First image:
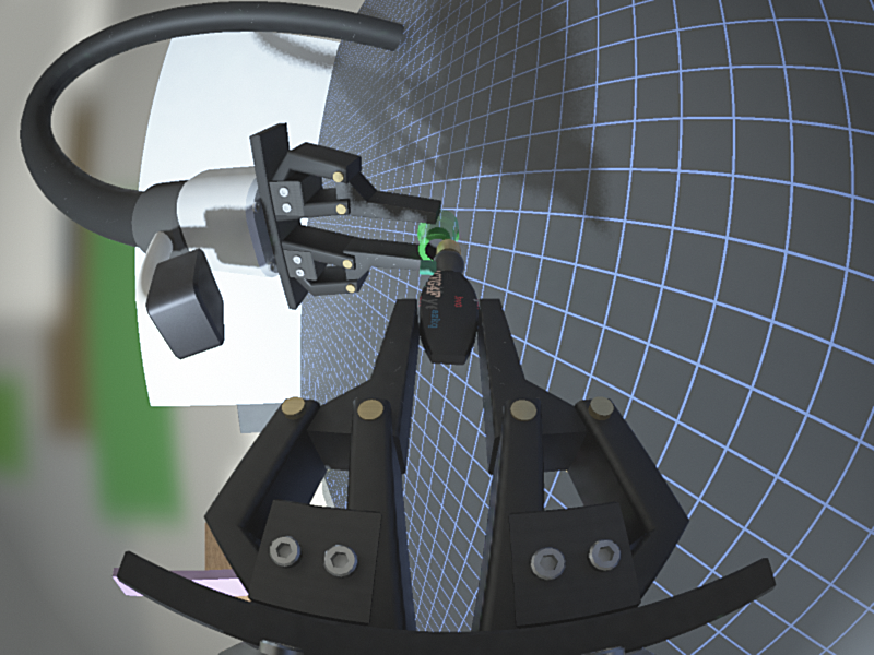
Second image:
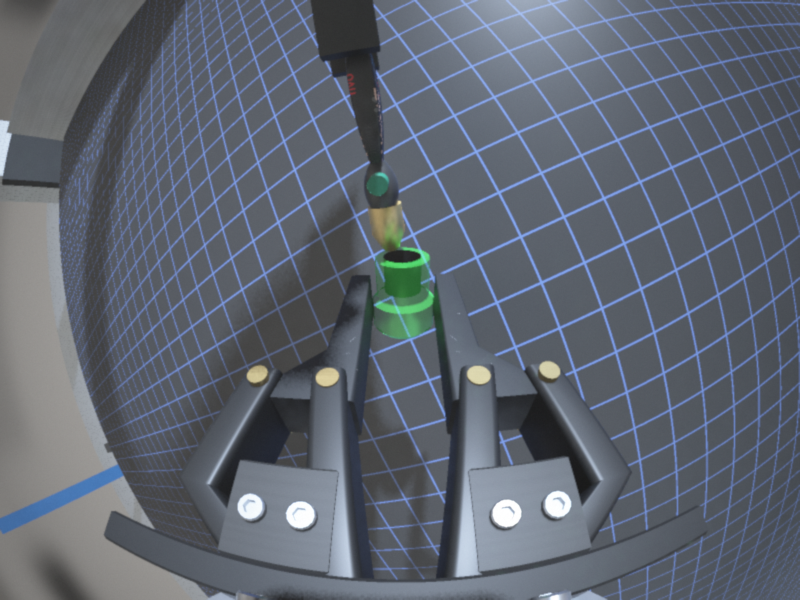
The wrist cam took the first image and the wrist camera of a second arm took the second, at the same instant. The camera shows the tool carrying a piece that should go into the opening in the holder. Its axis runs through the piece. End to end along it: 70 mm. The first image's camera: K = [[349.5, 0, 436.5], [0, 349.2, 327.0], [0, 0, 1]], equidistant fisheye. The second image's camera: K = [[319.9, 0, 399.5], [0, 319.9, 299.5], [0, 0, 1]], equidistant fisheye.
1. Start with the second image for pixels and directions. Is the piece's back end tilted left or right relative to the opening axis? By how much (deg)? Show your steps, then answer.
Leading end at (391, 248)
50 mm back along its center line: (364, 81)
If it were straight, that would be at (386, 79)
The difference has a component of 21.9 px left
At about 3.71 px/mm, that's 21.9 / 3.71 = 5.9 mm
Its back end leans asin(5.9 / 50) = 7° that way, so its leading end points right
Final answer: Left, 7°

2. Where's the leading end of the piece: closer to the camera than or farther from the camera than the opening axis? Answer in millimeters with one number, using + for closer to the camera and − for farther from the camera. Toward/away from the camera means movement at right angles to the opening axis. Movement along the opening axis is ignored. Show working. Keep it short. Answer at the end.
The second image: leading end at (391, 248), opening at (402, 256)
The first image: leading end at (448, 245), opening at (437, 250)
Let g be the gap along the axis, d the offset away from the second image's camera, and s the offset to the right in the second image
s ≈ -3.2 mm
In the second image it looks 2.3 mm out along the axis: 0.94 g + 0.35 d + 0.01 s = 2.3
In the first image it looks 4.5 mm across the axis (right is positive): 1.0 d + 0.01 s = 4.5
Solving: g = 0.8 mm, d = 4.5 mm
Final answer: -4.5
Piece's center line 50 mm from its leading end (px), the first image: (448, 314)
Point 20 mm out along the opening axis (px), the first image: (436, 277)
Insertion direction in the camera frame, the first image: [0.02, -0.70, 0.72]
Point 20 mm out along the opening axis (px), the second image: (400, 187)
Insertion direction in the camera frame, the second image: [0.02, 0.88, 0.48]
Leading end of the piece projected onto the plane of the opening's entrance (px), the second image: (391, 251)
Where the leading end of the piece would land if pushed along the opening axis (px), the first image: (448, 244)
